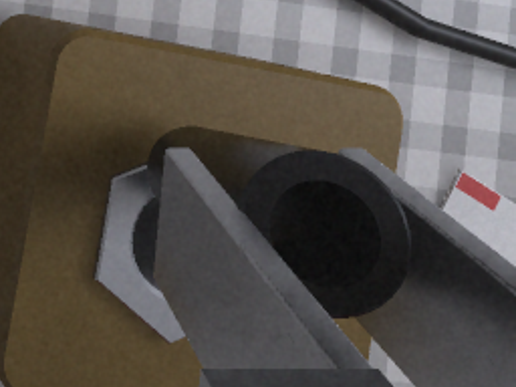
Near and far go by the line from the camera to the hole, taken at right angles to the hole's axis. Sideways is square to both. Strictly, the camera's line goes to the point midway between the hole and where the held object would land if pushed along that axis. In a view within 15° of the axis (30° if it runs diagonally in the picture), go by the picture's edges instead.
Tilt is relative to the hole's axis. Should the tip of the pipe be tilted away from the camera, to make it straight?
No
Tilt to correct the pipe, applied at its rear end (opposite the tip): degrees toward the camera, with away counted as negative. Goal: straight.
-20°
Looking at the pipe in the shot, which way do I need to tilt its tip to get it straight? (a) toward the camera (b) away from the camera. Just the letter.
a
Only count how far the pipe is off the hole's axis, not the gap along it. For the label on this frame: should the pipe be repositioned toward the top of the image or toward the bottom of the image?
Bottom
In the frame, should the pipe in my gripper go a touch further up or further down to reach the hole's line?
down
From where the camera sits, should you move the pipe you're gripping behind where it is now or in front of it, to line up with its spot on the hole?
Behind
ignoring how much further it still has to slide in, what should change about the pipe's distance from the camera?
make it farther
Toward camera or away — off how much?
7.9 mm toward the camera.
